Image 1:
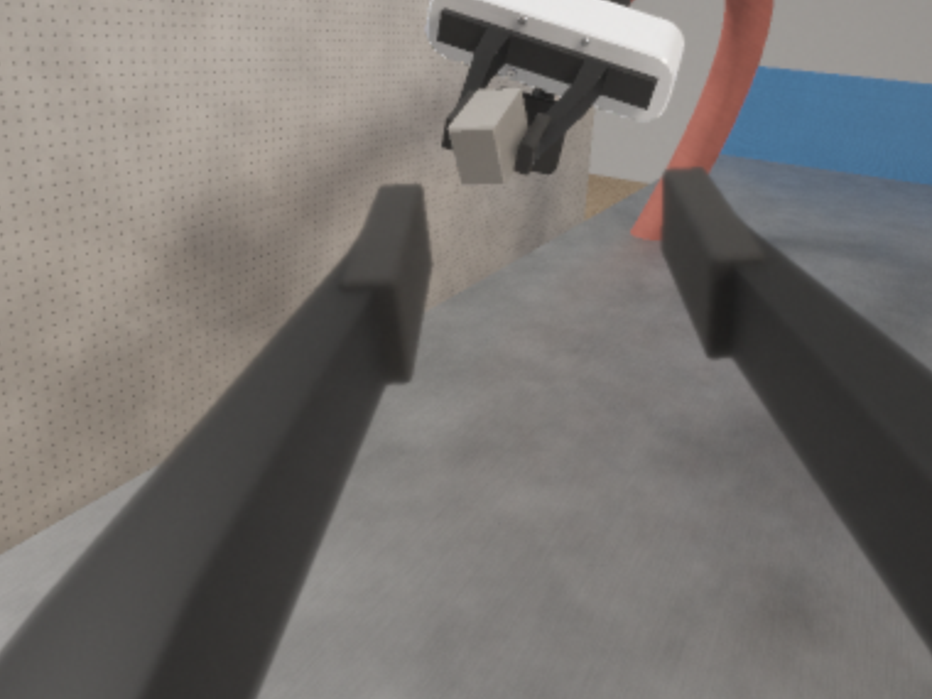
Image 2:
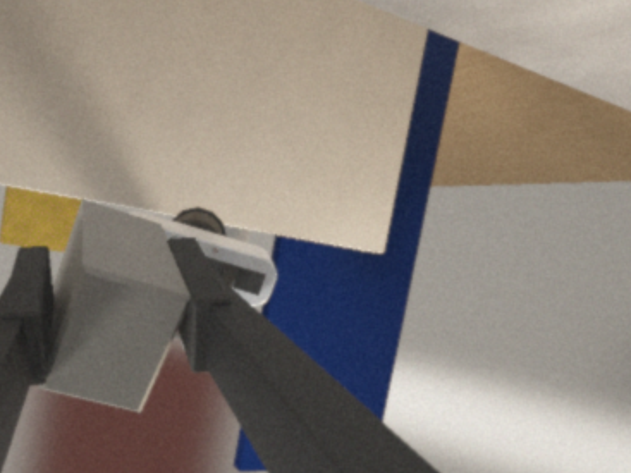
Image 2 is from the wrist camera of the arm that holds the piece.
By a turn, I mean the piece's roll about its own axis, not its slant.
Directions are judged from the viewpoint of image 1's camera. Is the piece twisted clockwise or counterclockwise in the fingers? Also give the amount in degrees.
22° counterclockwise
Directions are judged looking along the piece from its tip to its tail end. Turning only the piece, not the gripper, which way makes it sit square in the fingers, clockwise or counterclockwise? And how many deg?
22° clockwise
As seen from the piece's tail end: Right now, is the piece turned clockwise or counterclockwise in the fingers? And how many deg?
22° clockwise
